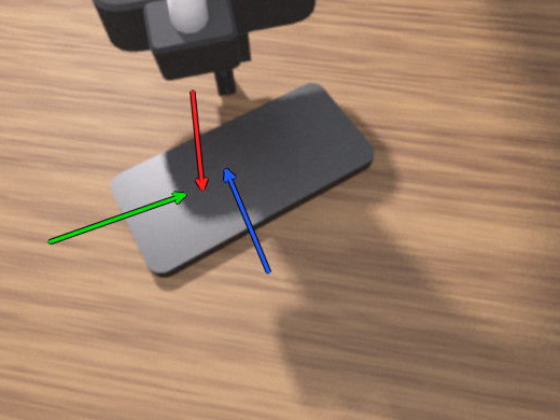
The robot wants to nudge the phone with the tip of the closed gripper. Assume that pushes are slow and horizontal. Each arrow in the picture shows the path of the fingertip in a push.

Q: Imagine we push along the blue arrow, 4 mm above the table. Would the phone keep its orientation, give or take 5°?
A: No.

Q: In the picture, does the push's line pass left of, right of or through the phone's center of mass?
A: Left of it

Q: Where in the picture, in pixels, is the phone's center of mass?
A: [244, 171]

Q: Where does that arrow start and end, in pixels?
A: From [268, 271] to [226, 170]
